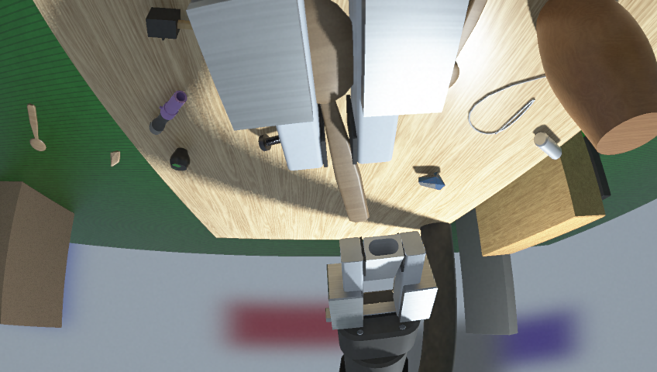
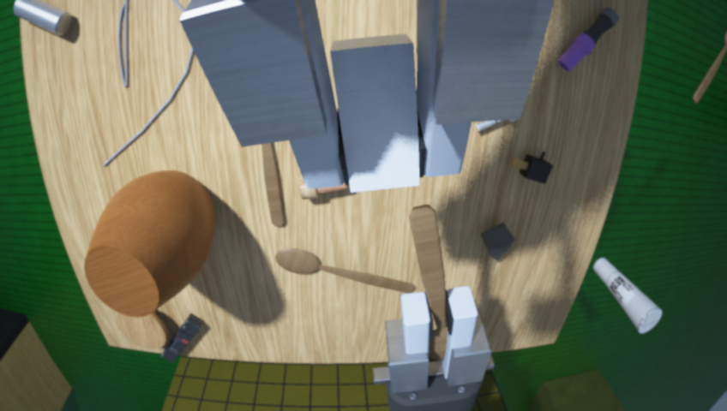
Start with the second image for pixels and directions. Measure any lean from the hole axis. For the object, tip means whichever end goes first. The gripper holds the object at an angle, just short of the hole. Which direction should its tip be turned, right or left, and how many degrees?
Right, 8 degrees
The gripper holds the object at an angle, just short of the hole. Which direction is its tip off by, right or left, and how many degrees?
Left, 8 degrees
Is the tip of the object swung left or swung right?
It's swung left.
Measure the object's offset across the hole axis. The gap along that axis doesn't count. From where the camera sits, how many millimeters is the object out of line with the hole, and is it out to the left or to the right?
14.0 mm, to the right
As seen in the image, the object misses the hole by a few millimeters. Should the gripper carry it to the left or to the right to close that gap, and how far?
To the left, 14.0 mm
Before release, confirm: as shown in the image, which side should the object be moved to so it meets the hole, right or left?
Left
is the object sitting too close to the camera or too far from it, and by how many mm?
too far from the camera, 10.6 mm
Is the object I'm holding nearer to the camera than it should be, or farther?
It's farther than it should be.
